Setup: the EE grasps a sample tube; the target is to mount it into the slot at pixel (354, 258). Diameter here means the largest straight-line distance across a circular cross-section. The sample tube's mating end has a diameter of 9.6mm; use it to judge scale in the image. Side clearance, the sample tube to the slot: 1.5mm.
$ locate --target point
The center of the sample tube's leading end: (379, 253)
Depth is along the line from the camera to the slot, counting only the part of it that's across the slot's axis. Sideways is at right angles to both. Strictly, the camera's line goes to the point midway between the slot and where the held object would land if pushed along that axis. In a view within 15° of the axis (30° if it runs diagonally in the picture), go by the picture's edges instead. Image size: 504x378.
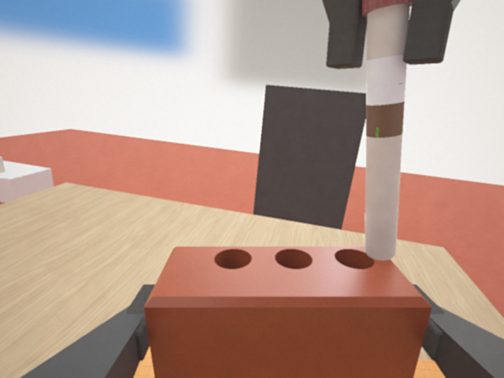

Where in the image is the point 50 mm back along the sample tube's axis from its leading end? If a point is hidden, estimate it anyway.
(385, 99)
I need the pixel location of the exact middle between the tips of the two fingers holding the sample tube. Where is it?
(380, 65)
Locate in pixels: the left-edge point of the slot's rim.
(334, 254)
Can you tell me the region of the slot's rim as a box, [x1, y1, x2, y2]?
[334, 248, 374, 269]
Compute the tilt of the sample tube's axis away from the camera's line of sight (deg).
57°
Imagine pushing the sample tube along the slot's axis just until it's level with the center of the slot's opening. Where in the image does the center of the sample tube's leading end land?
(379, 254)
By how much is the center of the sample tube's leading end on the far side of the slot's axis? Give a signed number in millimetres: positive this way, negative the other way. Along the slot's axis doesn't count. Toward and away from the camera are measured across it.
+6
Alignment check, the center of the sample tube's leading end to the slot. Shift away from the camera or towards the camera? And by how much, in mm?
Towards, 6 mm
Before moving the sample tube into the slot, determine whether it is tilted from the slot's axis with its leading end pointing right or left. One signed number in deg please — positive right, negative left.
+6
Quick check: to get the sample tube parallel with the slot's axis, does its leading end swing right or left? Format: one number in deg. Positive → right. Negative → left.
-6
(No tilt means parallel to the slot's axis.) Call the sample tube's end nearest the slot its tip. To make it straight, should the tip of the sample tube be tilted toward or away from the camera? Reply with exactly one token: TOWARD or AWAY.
TOWARD
